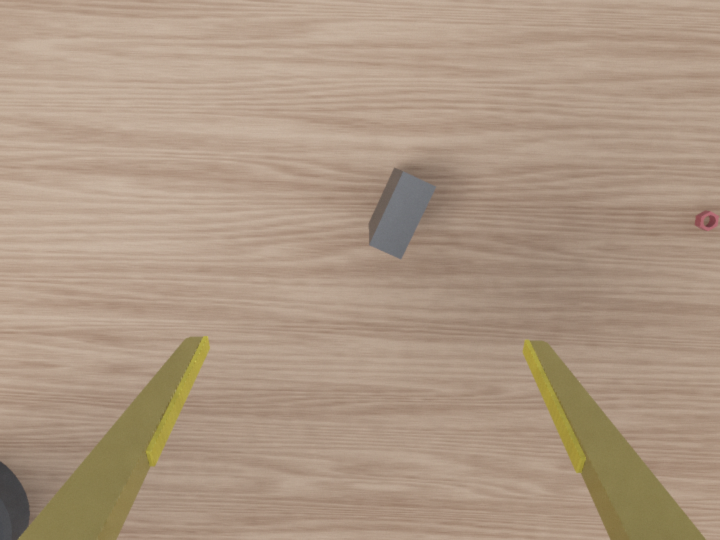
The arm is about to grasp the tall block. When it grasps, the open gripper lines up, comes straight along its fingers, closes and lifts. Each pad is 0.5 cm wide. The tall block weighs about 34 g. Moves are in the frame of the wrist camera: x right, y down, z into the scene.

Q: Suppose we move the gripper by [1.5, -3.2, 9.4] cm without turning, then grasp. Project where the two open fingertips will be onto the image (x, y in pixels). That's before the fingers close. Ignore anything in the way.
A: [300, 248] and [490, 250]

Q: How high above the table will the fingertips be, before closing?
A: 4.3 cm

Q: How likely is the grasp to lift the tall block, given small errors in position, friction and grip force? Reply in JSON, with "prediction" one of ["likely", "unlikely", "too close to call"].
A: {"prediction": "unlikely"}
